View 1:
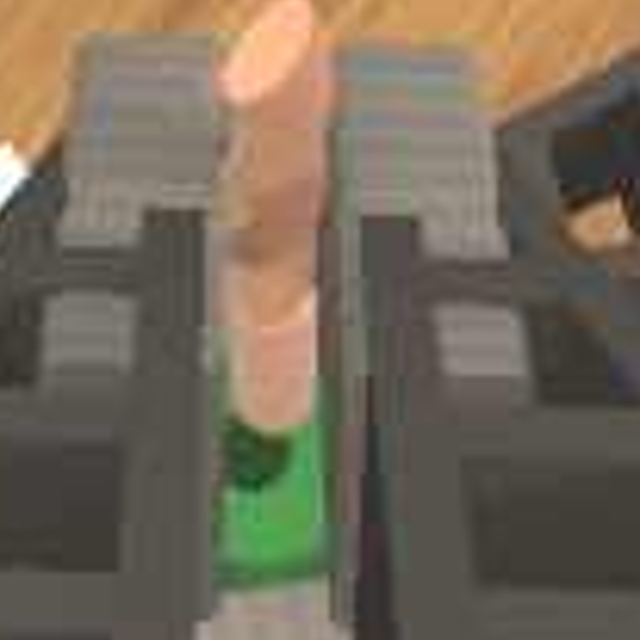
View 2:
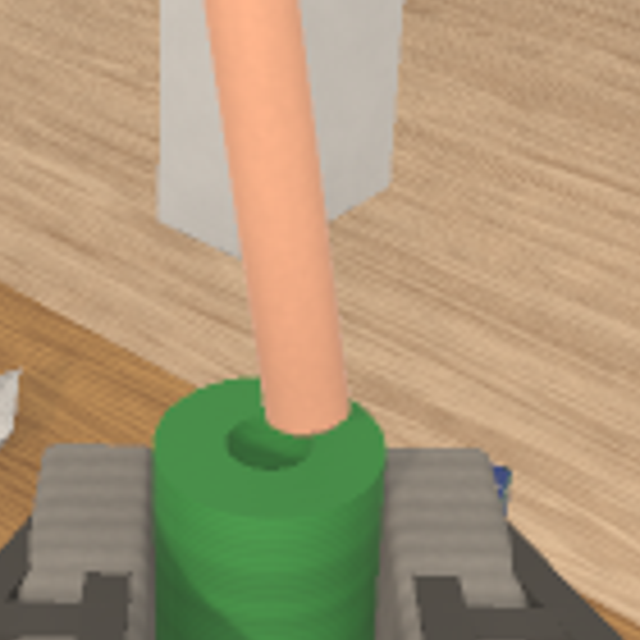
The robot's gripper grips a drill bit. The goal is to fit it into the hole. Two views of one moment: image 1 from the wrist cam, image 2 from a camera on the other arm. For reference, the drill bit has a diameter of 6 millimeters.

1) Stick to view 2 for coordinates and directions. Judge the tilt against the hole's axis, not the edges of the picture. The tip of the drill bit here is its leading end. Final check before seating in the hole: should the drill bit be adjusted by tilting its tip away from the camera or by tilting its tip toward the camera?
It should be adjusted by tilting its tip 3.1° away from the camera.

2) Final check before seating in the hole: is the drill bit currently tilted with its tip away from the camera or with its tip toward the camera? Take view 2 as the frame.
It is tilted with its tip 3.1° toward the camera.

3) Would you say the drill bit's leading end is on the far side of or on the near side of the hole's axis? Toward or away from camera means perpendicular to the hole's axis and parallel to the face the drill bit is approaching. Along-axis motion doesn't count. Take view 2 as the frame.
Near side

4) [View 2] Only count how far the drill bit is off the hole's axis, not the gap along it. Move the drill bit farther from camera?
Yes

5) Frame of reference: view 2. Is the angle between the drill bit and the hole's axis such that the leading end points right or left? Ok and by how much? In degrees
8.5° right
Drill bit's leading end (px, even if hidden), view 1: (274, 395)
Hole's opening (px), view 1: (249, 450)
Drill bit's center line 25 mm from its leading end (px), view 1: (272, 319)
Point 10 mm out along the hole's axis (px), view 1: (253, 404)
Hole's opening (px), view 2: (269, 443)
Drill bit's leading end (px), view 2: (308, 417)
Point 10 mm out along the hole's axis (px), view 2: (272, 325)
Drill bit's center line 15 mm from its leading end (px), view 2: (282, 225)
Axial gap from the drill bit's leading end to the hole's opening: 4 mm
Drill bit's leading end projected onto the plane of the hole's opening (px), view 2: (307, 462)
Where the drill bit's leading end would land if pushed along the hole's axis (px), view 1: (272, 413)

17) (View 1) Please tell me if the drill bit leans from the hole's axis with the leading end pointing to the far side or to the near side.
Far side

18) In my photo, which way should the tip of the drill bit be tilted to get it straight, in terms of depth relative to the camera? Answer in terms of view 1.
Toward the camera
